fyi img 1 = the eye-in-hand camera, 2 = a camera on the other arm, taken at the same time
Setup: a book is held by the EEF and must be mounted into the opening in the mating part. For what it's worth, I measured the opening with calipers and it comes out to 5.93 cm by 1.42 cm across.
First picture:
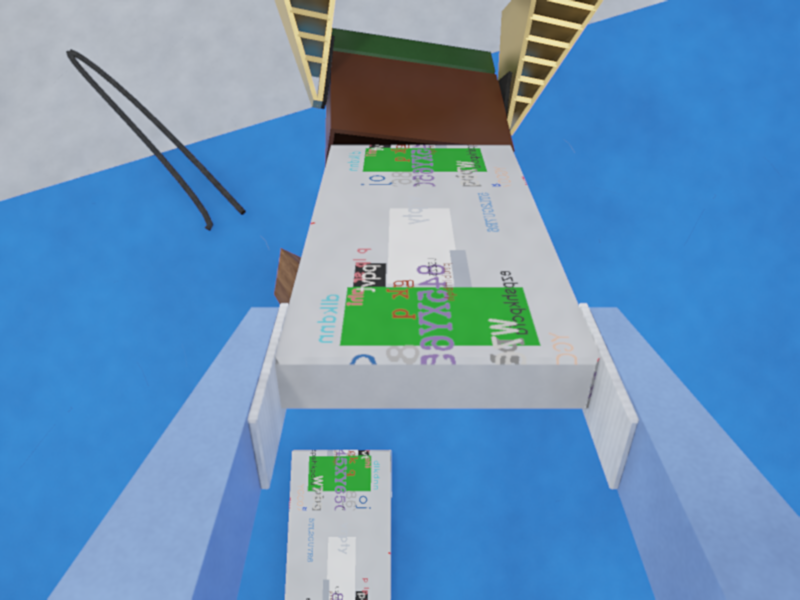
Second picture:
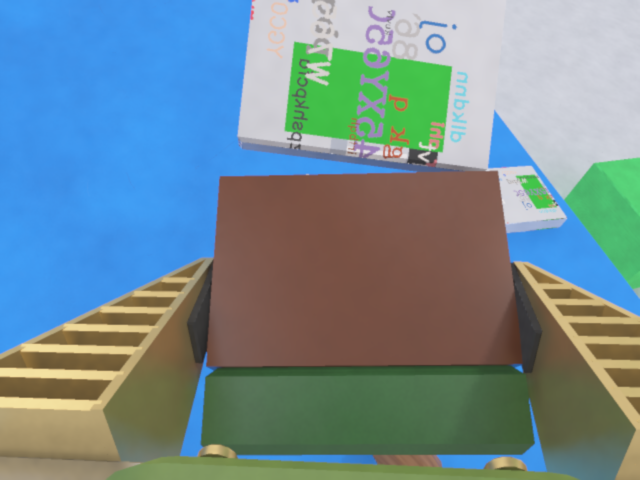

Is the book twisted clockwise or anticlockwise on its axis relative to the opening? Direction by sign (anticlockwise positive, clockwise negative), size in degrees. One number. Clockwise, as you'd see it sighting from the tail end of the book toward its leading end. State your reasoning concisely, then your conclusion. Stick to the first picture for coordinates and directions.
Across its leading end, its midline runs from (334, 163) to (506, 163)
Matched to the opening, that would run from (334, 147) to (503, 178)
So it's rolled about 11° anticlockwise
Final answer: 11
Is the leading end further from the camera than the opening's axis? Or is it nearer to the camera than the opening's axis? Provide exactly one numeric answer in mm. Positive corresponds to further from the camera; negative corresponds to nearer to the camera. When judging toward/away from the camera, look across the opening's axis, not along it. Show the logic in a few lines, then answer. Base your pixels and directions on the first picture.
The first picture: leading end at (420, 163), opening at (419, 159)
The second picture: leading end at (360, 161), opening at (356, 190)
Let g be the gap along the axis, d the offset away from the first picture's camera, and s the offset to the right in the first picture
s ≈ 0.2 mm
In the first picture it looks 1.2 mm out along the axis: 0.68 g + 0.74 d = 1.2
In the second picture it looks 6.8 mm out along the axis: 0.9 g - 0.41 d + 0.15 s = 6.8
Solving: g = 5.8 mm, d = -3.7 mm
Final answer: -3.7
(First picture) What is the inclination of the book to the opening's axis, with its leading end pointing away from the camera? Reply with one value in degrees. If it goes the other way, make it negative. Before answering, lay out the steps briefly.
If it were straight, the book would be seen about 43° from end-on
It's seen about 21° from end-on
Its tail end leans 43 - 21 = 22° nearer to the camera, so its leading end points further from the camera
Final answer: 22
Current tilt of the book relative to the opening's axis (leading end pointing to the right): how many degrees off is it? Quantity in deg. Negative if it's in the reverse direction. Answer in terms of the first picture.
1
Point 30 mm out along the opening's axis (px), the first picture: (426, 225)
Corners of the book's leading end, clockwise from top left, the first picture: (333, 147), (508, 147), (505, 178), (335, 178)
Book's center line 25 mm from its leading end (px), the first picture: (422, 194)
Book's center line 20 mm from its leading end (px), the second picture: (369, 76)
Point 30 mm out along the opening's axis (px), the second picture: (353, 85)
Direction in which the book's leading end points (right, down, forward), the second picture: [-0.11, 0.99, 0.00]
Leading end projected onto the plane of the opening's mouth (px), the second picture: (361, 183)
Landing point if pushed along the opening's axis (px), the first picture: (419, 150)
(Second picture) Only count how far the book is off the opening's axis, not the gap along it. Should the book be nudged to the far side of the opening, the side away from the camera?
Yes
